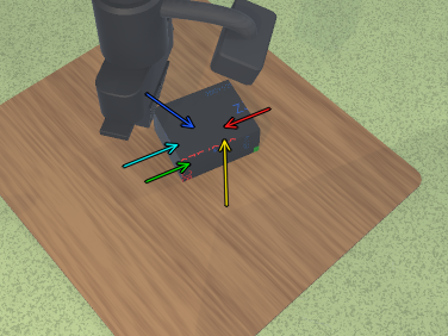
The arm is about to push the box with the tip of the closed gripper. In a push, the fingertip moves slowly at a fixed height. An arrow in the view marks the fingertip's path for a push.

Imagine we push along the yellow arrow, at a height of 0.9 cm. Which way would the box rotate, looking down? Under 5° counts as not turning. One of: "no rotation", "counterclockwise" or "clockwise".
counterclockwise
